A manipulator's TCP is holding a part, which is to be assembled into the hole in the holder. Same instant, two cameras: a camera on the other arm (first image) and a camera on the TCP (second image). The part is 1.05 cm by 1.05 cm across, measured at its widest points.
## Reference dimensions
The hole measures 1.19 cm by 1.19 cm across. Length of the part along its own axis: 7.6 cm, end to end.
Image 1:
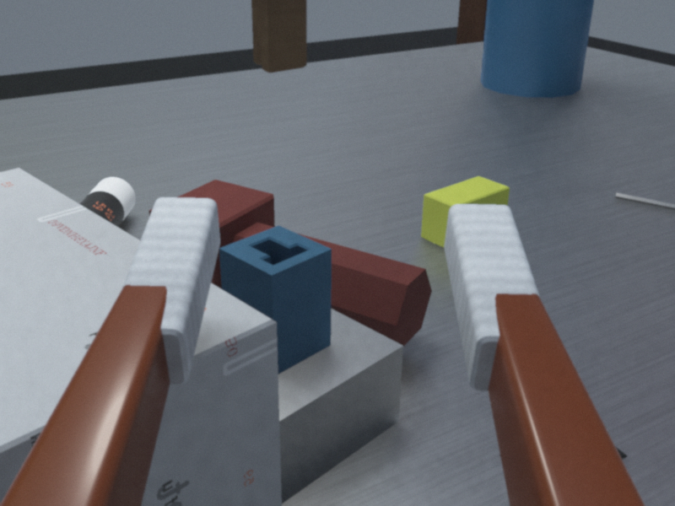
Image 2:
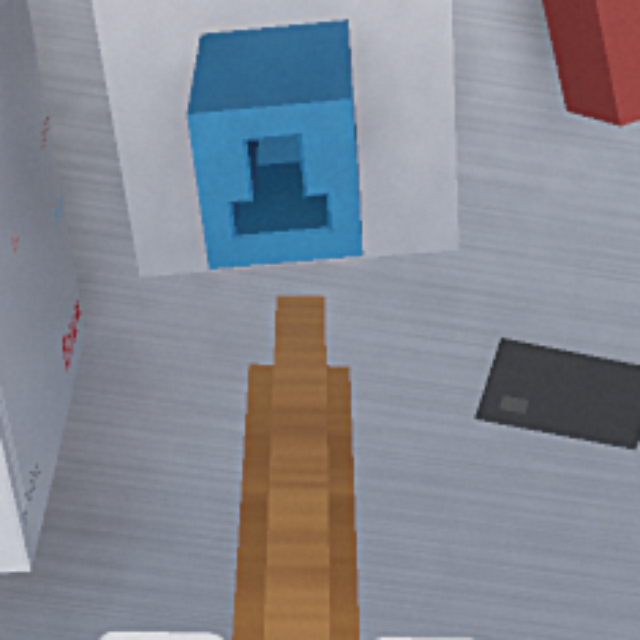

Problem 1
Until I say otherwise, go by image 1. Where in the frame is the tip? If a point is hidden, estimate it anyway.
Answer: [275, 66]
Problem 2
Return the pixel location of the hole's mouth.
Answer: [275, 248]
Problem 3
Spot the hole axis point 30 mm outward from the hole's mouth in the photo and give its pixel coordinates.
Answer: [272, 133]
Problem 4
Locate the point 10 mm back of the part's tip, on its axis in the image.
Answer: [274, 22]
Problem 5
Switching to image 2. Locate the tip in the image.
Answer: [299, 340]
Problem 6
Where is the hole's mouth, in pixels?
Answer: [277, 187]
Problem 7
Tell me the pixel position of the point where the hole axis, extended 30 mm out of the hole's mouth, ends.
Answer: [271, 298]
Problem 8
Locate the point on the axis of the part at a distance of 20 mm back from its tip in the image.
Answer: [298, 443]
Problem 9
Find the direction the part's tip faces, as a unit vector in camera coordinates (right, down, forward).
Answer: [0.01, -0.67, 0.74]
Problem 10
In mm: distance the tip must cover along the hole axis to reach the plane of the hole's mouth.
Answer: 44.8 mm
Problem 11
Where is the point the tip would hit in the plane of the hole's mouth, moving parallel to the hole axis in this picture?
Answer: [303, 166]
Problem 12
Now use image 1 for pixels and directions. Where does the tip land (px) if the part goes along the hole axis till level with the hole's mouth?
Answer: [279, 241]
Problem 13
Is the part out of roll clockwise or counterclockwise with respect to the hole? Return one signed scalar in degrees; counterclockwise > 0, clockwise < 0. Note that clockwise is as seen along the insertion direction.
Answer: -7
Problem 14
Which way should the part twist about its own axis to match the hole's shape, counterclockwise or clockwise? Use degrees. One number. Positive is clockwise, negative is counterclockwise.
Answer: -7
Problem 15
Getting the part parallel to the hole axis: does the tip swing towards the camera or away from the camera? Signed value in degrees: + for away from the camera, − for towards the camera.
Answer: 0
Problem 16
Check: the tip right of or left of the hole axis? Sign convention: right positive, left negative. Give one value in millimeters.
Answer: +1.1
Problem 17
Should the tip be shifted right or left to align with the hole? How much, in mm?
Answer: 1.1 mm left
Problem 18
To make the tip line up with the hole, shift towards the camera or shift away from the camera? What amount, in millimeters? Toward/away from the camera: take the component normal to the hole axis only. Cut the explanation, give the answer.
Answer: 4.1 mm towards
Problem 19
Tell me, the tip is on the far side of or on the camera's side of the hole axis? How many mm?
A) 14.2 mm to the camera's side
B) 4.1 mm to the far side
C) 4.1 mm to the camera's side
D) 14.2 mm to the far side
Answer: B
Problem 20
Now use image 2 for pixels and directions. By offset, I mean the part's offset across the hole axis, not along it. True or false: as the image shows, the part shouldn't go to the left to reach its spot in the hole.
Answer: False
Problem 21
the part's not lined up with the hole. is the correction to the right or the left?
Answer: to the left
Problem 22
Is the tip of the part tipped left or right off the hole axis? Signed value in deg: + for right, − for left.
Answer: 0
